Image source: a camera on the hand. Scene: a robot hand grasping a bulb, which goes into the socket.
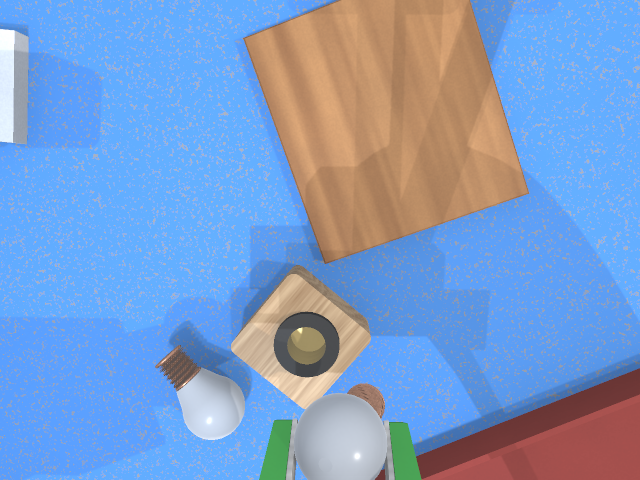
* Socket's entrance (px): [306, 345]
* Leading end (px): [365, 402]
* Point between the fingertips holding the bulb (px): [340, 428]
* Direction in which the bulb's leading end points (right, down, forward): [0.33, -0.04, 0.94]
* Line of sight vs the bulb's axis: 26 degrees
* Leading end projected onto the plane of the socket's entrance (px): [362, 370]
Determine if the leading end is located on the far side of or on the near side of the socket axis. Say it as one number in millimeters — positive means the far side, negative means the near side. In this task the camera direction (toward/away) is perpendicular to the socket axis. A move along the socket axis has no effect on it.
7.7
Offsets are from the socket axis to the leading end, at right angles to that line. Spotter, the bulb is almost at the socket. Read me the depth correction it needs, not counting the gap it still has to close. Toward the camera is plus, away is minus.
+7.7 mm
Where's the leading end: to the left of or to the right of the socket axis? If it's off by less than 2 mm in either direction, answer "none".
Right
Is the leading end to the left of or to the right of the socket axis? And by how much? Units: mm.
19.5 mm right
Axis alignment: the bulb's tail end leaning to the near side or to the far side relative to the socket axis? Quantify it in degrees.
4 degrees to the near side
